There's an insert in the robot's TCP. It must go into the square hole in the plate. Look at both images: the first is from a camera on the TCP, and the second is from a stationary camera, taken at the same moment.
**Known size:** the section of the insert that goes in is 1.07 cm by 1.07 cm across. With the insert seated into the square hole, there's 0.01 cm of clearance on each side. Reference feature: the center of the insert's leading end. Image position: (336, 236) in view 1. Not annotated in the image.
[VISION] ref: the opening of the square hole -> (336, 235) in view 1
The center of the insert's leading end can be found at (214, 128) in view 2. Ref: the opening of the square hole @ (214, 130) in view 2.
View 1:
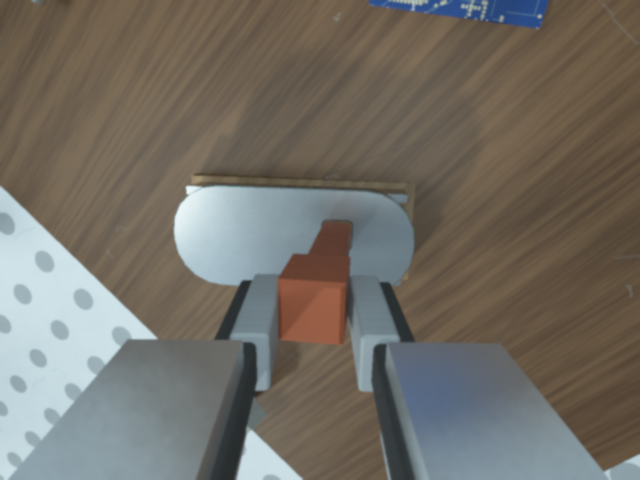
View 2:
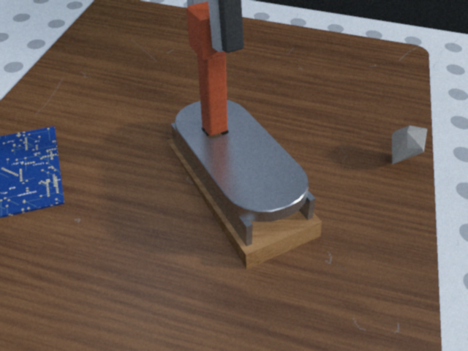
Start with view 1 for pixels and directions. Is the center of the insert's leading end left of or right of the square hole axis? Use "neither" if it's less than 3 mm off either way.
neither
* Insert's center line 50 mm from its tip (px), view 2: (210, 38)
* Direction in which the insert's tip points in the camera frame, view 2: [0.02, 0.75, 0.67]
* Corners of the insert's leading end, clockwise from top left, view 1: (324, 223), (349, 224), (348, 248), (323, 247)
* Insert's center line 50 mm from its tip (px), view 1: (318, 288)
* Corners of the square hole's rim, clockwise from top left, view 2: (201, 127), (219, 121), (229, 132), (210, 138)
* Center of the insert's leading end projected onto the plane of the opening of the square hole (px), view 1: (336, 235)
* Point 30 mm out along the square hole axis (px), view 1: (327, 261)
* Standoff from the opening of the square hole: 1.1 mm
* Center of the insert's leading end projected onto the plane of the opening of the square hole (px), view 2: (214, 130)
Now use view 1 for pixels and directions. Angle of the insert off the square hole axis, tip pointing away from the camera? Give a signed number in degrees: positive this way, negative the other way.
0
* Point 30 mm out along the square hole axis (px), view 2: (212, 79)
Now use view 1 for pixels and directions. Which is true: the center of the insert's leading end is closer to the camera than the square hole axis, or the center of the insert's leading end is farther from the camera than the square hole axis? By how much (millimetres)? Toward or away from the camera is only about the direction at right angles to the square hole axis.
0.0 mm
